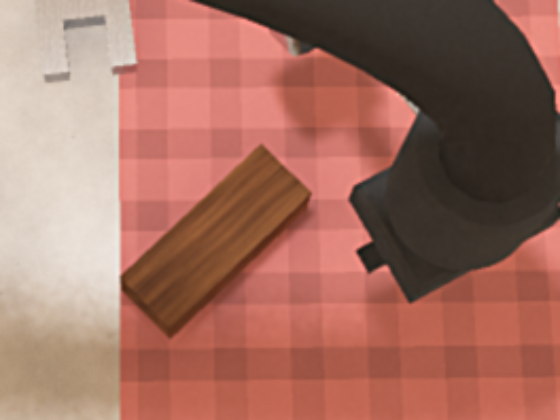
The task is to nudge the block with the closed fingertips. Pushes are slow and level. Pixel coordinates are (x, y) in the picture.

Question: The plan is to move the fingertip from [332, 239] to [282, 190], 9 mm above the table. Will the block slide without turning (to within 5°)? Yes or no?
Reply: No
